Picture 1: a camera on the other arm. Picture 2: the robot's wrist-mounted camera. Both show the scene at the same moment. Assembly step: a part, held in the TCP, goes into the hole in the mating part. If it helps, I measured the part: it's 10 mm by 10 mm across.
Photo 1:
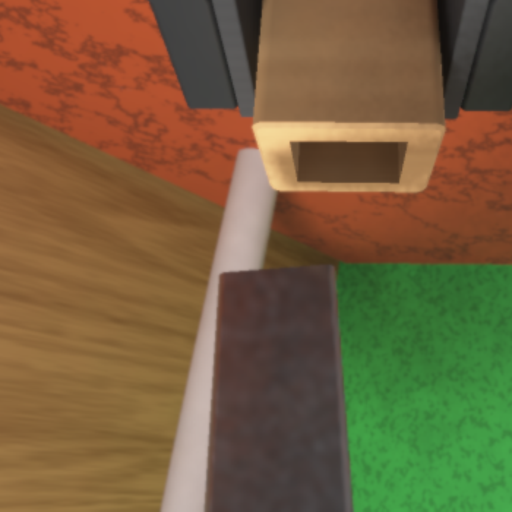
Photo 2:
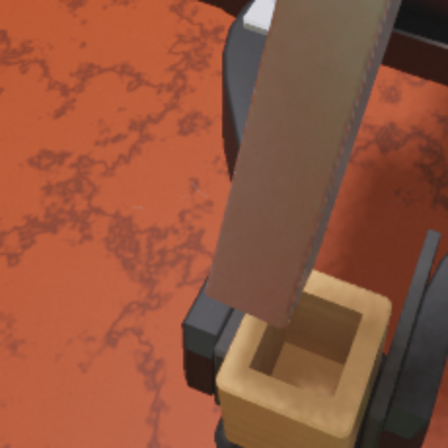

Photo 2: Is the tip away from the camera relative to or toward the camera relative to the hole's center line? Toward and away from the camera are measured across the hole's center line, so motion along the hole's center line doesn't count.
away
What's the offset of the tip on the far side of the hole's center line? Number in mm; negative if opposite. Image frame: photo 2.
2.5
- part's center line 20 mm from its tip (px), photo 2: (297, 152)
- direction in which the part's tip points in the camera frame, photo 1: [-0.07, -0.73, 0.68]
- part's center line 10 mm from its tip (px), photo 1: (282, 411)
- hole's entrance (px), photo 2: (307, 340)
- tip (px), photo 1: (281, 296)
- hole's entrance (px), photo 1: (348, 163)
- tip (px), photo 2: (261, 277)
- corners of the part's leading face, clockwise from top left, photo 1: (217, 272), (335, 264), (337, 317), (233, 325)
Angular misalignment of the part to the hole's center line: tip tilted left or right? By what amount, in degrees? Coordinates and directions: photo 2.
11.5° left
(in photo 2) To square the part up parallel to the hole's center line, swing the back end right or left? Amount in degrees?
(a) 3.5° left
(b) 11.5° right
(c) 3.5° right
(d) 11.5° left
d
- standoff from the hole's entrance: 13.0 mm
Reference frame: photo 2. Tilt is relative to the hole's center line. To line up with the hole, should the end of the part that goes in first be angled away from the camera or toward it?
away
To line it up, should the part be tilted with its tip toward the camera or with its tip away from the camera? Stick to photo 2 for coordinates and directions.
Tilt it 13.8° with its tip away from the camera.
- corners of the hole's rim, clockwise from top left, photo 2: (284, 283), (363, 313), (332, 401), (248, 367)
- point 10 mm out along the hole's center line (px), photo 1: (347, 263)
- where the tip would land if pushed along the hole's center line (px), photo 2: (263, 322)
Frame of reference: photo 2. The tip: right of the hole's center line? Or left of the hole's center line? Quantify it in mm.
5.5 mm left
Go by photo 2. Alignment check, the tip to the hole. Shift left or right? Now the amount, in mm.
5.5 mm right
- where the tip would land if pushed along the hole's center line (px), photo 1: (288, 162)
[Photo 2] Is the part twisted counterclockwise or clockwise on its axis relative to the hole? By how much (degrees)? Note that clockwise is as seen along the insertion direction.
0.1° clockwise
